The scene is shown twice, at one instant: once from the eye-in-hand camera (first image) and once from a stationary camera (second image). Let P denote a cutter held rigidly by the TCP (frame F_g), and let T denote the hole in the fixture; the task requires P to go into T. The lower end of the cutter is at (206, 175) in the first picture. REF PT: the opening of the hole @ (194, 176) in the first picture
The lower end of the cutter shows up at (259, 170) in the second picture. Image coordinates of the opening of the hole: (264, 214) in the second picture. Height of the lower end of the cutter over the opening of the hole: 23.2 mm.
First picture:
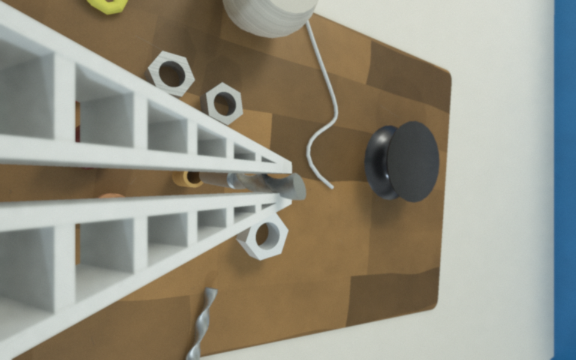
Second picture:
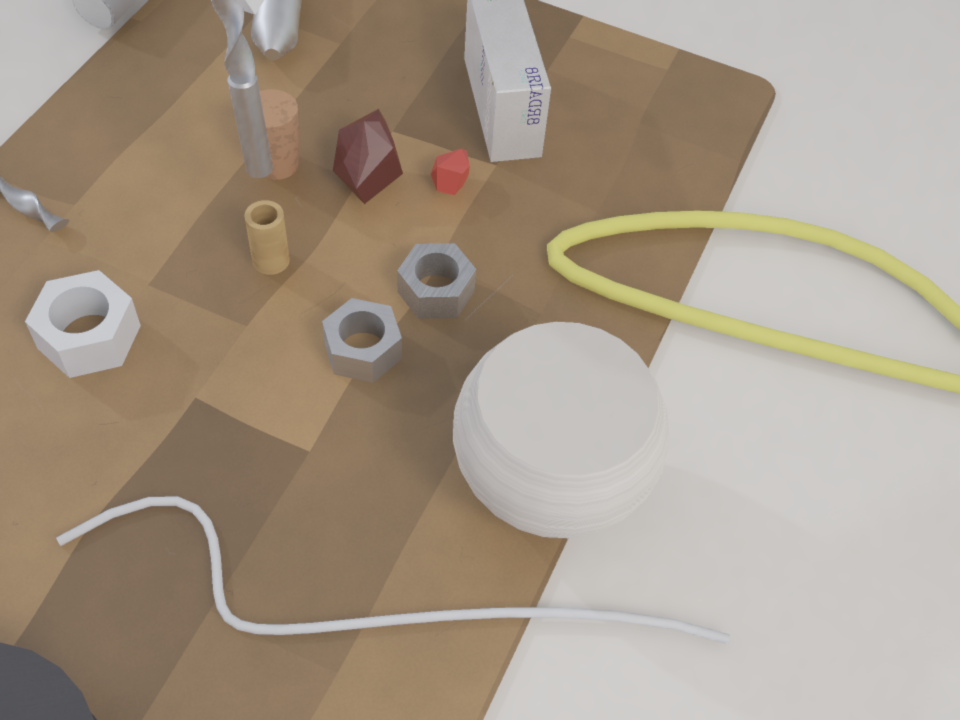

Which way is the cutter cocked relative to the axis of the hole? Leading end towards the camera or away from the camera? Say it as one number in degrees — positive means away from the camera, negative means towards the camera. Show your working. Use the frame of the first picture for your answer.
If it were straight, the cutter would be seen about 20° from end-on
It's seen about 19° from end-on
Its back end leans 20 - 19 = 1° towards the camera, so its leading end points away from the camera
So: 1

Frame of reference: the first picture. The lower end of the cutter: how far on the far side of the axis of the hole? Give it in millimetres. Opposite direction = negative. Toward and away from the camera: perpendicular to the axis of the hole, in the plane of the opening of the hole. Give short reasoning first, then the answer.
The first picture: leading end at (206, 175), hole at (194, 176)
The second picture: leading end at (259, 170), hole at (264, 214)
Let g be the gap along the axis, d the offset away from the first picture's camera, and s the offset downward in the first picture
s ≈ -0.7 mm
In the first picture it looks 6.6 mm out along the axis: 0.31 g + 0.95 d = 6.6
In the second picture it looks 15.6 mm out along the axis: 0.67 g - 0.62 d + 0.41 s = 15.6
Solving: g = 23.2 mm, d = -0.6 mm
So: -0.6

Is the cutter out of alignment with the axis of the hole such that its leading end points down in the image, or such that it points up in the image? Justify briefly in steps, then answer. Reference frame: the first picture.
Leading end at (206, 175)
50 mm back along its center line: (244, 179)
If it were straight, that would be at (245, 175)
The difference has a component of 4.8 px down in the image
At about 2.24 px/mm, that's 4.8 / 2.24 = 2.1 mm
Its back end leans asin(2.1 / 50) = 2° that way, so its leading end points up in the image
So: Up
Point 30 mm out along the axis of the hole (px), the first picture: (212, 176)
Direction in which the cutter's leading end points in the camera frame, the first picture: [-0.53, -0.06, 0.85]
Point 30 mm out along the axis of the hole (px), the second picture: (255, 157)
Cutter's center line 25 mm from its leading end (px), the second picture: (249, 116)
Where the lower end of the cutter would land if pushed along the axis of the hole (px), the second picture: (266, 214)
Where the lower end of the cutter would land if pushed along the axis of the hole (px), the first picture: (193, 174)
